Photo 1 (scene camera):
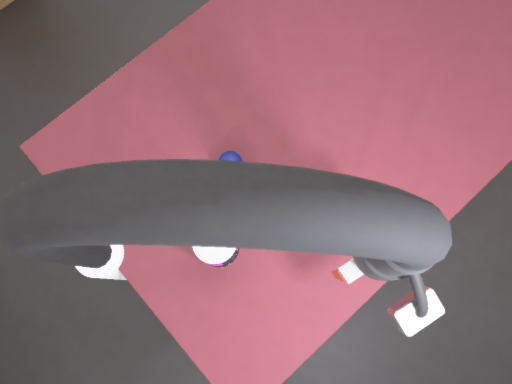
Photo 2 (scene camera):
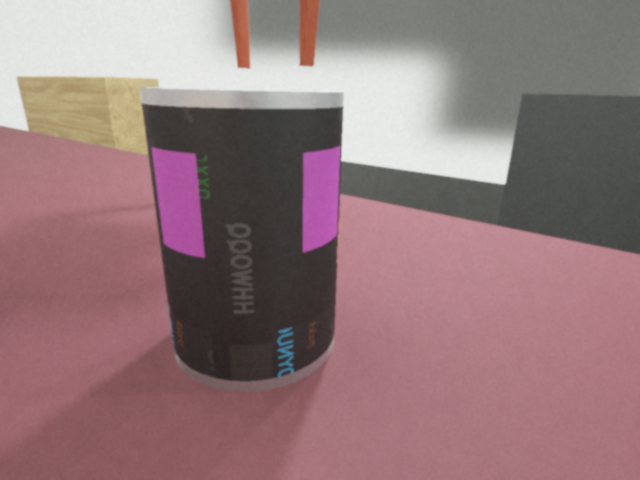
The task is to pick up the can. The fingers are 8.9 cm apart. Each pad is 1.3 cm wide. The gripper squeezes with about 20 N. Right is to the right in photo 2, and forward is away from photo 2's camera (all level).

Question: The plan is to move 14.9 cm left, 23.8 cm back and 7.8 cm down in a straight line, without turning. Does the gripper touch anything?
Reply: No
